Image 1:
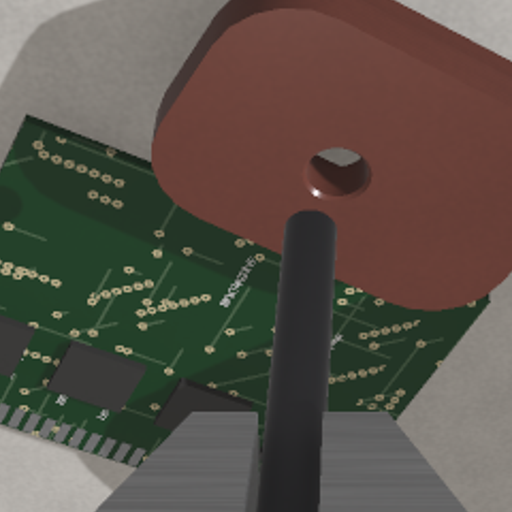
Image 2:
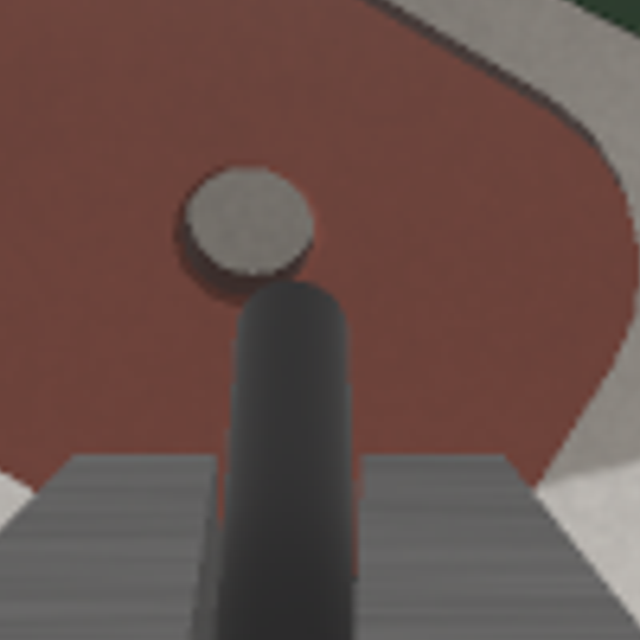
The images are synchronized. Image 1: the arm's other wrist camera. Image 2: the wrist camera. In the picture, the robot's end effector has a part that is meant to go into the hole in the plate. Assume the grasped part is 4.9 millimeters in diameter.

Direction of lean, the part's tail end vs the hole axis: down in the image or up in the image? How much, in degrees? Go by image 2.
Down, 4.0 deg
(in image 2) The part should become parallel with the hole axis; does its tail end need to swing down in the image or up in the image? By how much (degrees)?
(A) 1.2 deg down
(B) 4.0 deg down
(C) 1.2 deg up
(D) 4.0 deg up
D
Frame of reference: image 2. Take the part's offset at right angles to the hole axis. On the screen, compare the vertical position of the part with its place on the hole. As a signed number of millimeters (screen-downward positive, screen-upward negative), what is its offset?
+2 mm
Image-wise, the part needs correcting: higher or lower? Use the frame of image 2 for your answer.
Higher
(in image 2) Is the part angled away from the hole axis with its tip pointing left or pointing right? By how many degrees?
Left, 1.4 deg
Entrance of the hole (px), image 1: [337, 175]
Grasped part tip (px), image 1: [310, 230]
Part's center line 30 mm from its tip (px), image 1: [292, 465]
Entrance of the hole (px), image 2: [248, 234]
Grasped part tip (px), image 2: [292, 334]
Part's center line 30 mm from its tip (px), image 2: [287, 599]
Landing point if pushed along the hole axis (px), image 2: [299, 278]
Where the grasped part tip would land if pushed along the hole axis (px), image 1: [312, 158]
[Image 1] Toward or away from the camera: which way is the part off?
Toward the camera
